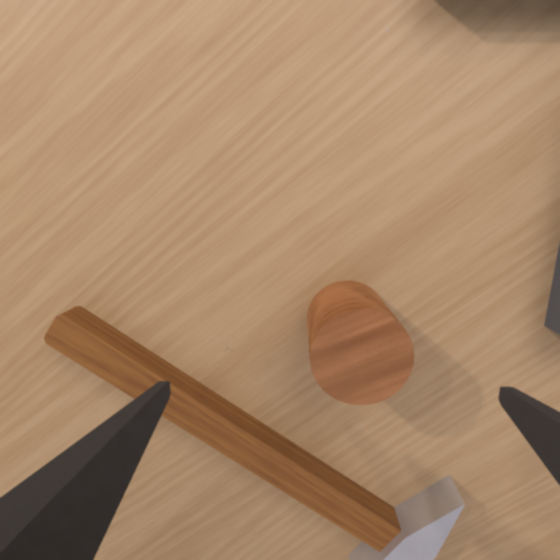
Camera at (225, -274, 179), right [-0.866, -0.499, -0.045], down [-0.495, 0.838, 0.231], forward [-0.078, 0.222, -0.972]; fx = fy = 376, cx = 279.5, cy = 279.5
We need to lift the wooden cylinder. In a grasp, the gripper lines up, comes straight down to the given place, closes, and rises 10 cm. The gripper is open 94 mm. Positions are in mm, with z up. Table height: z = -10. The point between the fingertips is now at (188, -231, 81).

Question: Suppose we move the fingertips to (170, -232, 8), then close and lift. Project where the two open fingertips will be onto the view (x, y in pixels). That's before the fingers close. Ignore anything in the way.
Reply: (253, 327) and (451, 329)

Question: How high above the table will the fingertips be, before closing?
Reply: 18 mm

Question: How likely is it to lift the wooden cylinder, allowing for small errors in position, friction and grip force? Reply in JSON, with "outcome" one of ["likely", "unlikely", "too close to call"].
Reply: {"outcome": "likely"}

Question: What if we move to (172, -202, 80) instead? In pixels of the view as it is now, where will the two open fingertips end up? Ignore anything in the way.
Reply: (176, 479) and (481, 487)
